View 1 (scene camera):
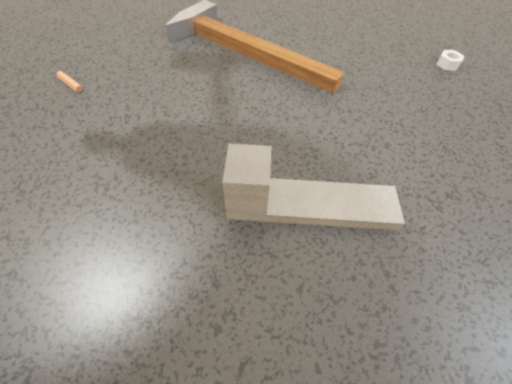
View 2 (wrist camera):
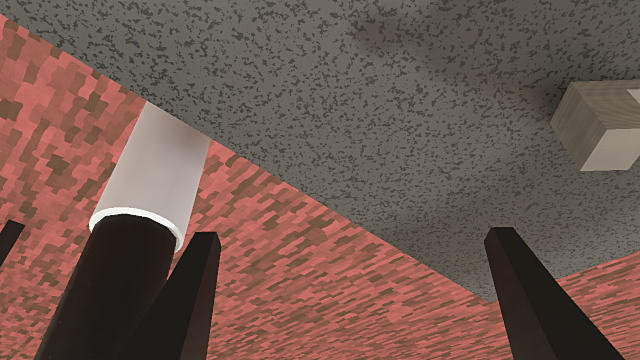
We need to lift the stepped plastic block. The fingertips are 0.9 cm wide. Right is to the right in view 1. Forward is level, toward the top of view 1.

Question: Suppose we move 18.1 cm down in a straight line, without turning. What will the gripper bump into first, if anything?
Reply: The table
